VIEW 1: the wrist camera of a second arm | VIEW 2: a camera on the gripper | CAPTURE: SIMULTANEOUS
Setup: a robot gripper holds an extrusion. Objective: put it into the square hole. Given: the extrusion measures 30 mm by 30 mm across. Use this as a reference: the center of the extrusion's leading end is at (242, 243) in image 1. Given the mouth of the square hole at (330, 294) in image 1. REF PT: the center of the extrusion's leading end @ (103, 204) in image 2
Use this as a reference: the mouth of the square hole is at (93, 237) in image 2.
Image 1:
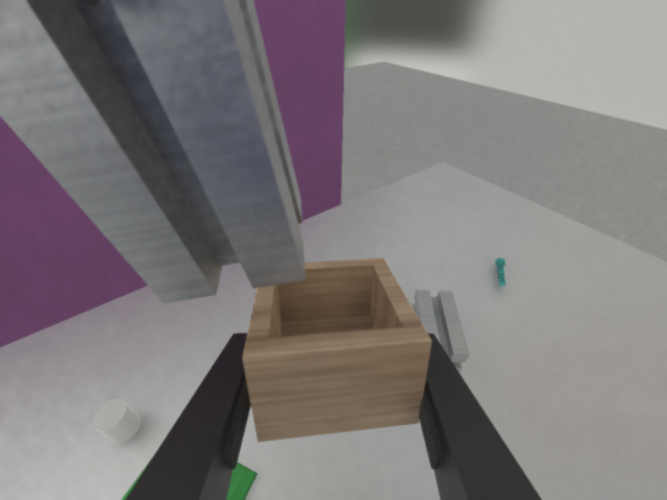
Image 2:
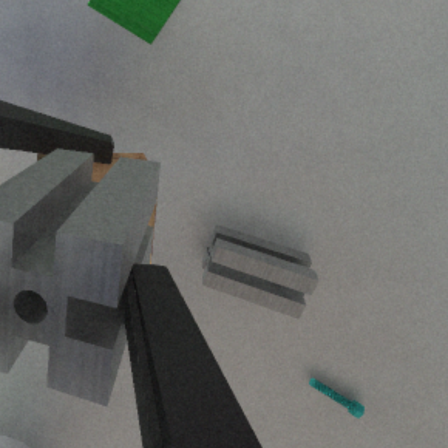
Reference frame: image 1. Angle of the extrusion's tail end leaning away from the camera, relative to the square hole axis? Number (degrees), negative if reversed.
-18
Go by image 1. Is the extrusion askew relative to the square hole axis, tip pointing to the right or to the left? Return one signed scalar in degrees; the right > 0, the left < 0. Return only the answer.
10
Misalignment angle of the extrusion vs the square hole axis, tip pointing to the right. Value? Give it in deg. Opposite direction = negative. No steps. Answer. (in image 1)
10
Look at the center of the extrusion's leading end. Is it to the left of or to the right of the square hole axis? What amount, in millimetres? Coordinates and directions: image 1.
21.1 mm left
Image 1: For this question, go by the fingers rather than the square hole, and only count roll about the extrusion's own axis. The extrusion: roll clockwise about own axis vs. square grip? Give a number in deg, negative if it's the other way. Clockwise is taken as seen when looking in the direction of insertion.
1
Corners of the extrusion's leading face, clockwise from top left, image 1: (194, 216), (300, 198), (305, 280), (164, 303)
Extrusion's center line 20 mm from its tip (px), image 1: (208, 170)
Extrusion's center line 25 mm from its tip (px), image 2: (80, 236)
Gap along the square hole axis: 16.3 mm
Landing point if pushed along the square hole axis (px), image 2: (98, 180)
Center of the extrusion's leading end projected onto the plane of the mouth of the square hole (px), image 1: (250, 299)
